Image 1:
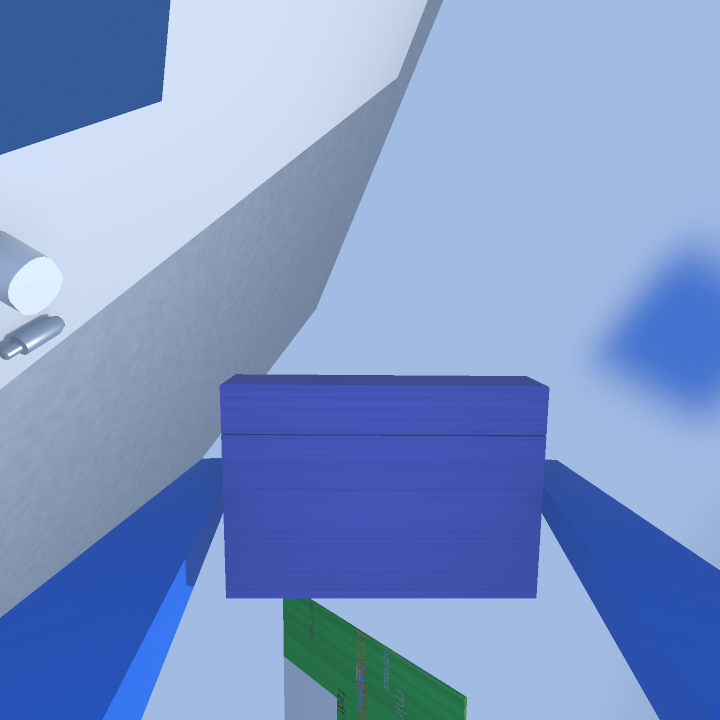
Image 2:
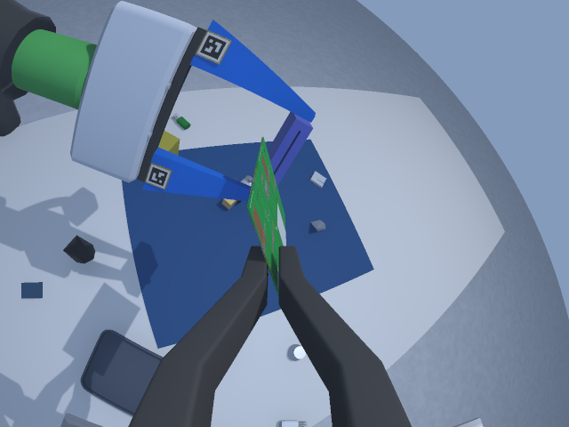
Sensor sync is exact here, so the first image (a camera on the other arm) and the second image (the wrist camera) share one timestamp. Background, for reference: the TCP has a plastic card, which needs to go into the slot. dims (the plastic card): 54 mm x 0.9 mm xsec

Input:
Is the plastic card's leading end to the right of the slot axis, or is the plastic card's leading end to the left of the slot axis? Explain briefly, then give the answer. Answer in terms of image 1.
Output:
Tip at [360, 630], slot at [380, 581]
Gap along the axis ≈ 11.6 mm
Pushed straight in, it lands at [360, 583]
Its miss has a component of 19.6 px left
Scale that way ≈ 4.49 px/mm
Offset = 19.6 / 4.49 = 4.4 mm
Answer: left
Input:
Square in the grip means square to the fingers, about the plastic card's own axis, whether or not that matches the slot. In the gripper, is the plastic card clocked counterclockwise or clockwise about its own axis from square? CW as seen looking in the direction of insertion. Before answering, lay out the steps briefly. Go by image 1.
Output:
Across its tip, its midline runs from [287, 584] to [459, 693]
Square in the fingers, that would run from [270, 596] to [472, 673]
So it's rolled about 14° counterclockwise
Answer: counterclockwise
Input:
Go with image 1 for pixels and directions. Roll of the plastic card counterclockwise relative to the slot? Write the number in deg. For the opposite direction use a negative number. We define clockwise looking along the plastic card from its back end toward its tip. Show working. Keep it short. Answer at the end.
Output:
Across its tip, its midline runs from [287, 584] to [459, 693]
Matched to the slot, that would run from [246, 631] to [473, 630]
So it's rolled about 43° counterclockwise
Answer: 43
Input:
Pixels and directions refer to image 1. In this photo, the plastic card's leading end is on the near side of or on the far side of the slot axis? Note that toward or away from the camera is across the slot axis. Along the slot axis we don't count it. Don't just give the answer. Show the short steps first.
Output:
Image 1: tip at [360, 630], slot at [380, 581]
Image 2: tip at [274, 177], slot at [278, 166]
Let g be the gap along the axis, d the offset away from image 1's camera, and s the offset to the right in image 1
s ≈ -4.4 mm
In image 1 it looks 10.4 mm out along the axis: 0.85 g - 0.53 d - 0.01 s = 10.4
In image 2 it looks -2.9 mm across the axis (right is positive): 0.89 d + 0.46 s = -2.9
Solving: g = 11.6 mm, d = -1.0 mm
Answer: near side
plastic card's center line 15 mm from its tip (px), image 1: [359, 690]
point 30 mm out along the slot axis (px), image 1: [378, 701]
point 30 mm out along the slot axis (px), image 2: [278, 184]
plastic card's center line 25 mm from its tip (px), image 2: [273, 195]
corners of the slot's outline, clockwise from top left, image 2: [298, 131], [300, 132], [260, 198], [259, 197]
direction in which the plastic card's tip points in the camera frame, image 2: [0.00, -0.51, 0.86]
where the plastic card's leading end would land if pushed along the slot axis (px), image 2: [274, 171]
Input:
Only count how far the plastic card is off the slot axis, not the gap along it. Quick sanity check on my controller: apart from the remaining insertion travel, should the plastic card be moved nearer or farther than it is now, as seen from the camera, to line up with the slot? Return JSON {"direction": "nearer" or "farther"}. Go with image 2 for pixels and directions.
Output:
{"direction": "nearer"}
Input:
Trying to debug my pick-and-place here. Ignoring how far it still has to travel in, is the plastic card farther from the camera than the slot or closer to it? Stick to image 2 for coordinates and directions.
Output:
Farther
